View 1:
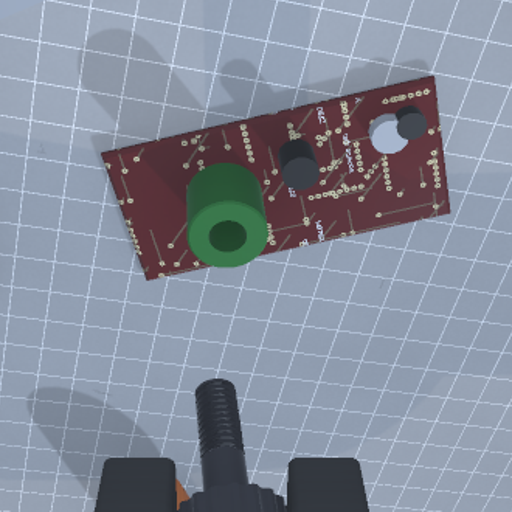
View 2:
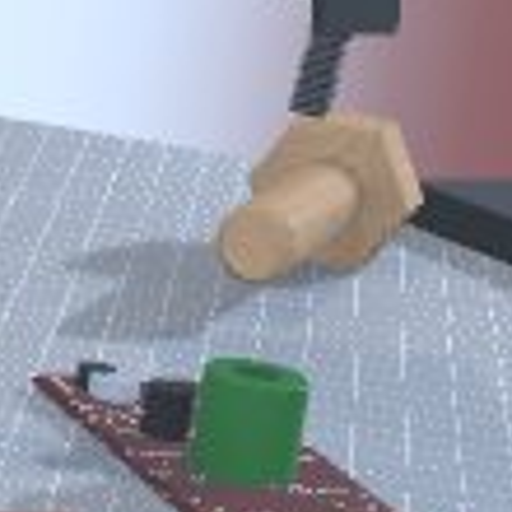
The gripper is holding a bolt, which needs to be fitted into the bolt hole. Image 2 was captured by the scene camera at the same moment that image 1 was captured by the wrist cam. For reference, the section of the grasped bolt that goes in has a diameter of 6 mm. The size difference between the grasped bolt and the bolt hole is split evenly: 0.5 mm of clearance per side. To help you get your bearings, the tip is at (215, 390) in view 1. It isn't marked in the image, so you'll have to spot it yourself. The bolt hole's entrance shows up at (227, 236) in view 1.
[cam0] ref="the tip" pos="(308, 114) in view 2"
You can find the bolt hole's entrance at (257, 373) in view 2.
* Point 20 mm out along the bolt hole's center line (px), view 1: (234, 308)
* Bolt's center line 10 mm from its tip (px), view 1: (222, 453)
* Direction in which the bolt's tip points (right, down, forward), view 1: [-0.11, -0.58, 0.80]
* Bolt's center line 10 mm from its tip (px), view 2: (328, 41)
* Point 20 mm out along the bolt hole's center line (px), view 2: (280, 232)
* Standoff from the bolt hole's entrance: 3.73 cm
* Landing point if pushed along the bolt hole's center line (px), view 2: (263, 380)
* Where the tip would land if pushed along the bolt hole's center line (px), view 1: (207, 238)
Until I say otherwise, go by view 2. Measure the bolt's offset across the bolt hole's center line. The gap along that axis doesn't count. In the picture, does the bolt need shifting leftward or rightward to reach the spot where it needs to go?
It needs shifting leftward.
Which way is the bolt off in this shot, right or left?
It's off to the right.
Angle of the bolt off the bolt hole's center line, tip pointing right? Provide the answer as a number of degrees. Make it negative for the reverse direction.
-6
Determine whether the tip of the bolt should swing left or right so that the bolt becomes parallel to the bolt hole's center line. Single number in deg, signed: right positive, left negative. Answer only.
6
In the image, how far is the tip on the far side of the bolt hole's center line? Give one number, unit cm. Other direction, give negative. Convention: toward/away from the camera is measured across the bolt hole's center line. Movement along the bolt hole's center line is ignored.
-0.36
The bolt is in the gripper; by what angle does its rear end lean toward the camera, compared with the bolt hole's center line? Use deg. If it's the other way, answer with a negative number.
-5
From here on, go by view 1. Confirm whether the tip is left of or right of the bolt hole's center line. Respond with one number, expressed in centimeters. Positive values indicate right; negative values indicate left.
-0.37
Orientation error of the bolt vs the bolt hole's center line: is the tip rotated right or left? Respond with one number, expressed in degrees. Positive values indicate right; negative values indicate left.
-3
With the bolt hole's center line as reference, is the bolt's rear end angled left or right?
Right
